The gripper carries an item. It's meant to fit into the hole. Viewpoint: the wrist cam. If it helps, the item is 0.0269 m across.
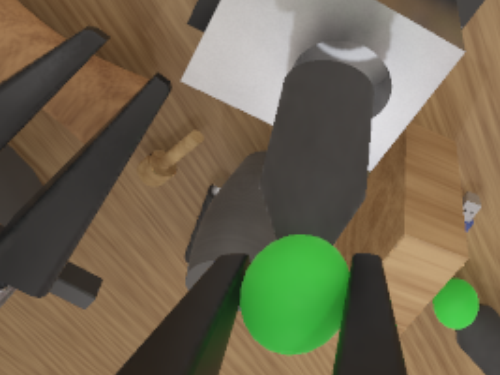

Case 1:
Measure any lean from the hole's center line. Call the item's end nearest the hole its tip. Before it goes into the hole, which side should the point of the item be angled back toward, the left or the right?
It should be angled back toward the right.
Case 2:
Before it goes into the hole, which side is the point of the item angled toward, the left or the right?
It's angled toward the left.
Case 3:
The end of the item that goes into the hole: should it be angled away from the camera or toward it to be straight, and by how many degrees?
Away from the camera, 16.2°
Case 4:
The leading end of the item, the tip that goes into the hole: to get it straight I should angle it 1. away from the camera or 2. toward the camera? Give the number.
1
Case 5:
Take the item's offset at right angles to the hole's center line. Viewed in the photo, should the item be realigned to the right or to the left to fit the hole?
Right
